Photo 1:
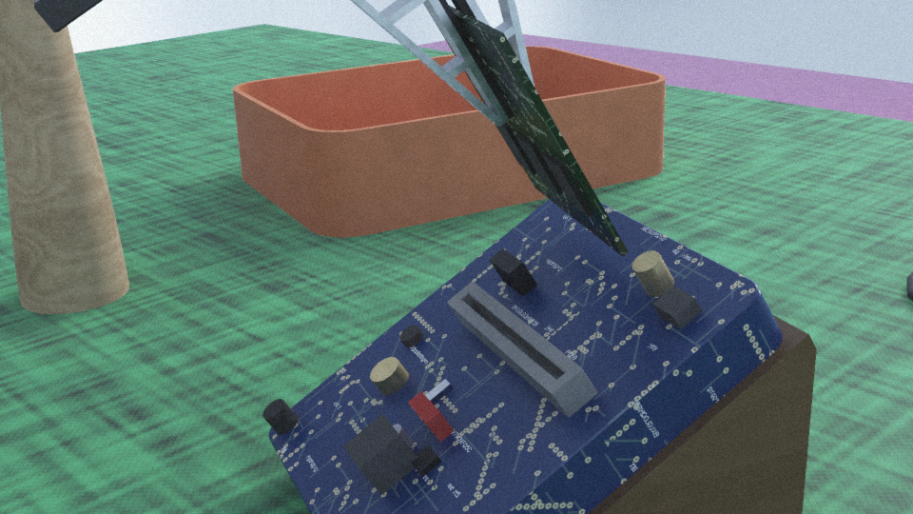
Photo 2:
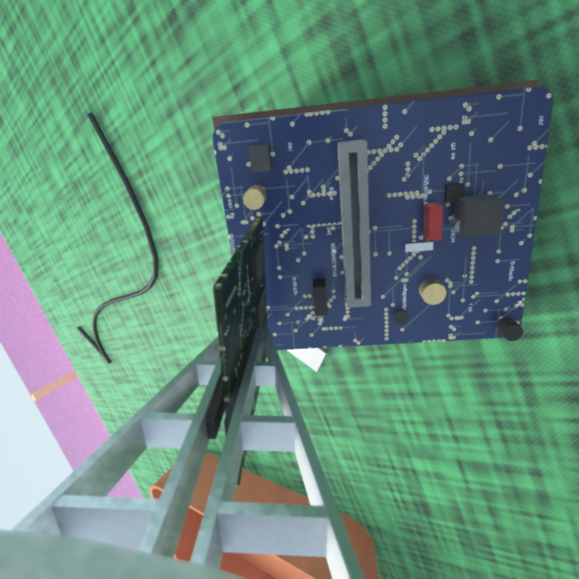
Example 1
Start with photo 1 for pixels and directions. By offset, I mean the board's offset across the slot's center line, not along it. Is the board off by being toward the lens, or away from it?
Away from the lens, 21.2 mm.
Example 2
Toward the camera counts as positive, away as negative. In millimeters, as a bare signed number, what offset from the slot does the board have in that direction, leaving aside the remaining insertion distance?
-21.2
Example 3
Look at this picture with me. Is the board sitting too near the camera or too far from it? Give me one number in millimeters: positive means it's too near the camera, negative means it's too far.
-21.2 mm
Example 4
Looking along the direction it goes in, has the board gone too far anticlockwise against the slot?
No
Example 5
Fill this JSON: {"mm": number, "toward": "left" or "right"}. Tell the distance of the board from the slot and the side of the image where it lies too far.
{"mm": 26.3, "toward": "right"}
